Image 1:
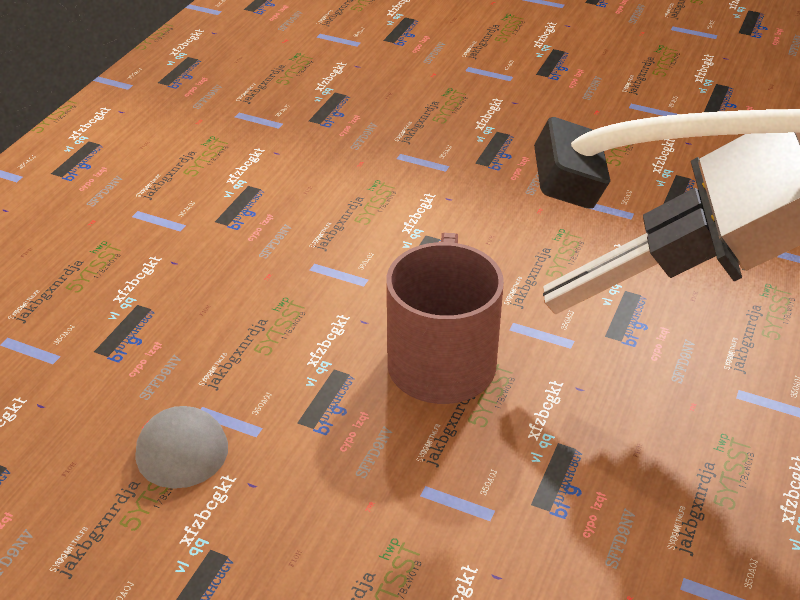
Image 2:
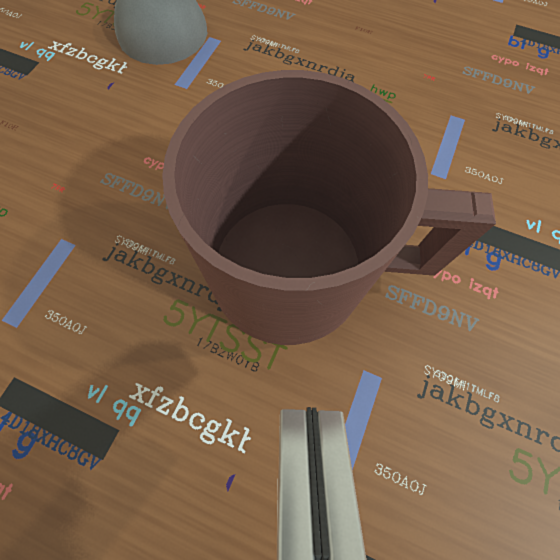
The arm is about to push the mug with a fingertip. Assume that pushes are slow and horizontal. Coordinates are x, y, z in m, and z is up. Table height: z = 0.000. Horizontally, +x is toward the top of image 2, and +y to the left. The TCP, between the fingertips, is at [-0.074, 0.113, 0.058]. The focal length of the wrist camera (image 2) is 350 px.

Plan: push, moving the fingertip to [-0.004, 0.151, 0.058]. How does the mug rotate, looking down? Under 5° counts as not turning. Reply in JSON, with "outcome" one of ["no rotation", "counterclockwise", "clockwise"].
{"outcome": "clockwise"}

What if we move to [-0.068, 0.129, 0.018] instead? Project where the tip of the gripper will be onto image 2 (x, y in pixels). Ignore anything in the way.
[260, 406]

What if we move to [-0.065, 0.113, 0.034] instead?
[302, 394]

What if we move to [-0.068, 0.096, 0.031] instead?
[349, 405]

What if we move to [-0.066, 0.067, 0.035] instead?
[430, 398]

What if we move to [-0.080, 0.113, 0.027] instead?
[302, 438]

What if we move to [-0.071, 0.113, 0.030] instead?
[302, 413]

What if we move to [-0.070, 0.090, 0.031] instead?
[366, 409]

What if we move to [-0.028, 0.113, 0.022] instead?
[298, 305]
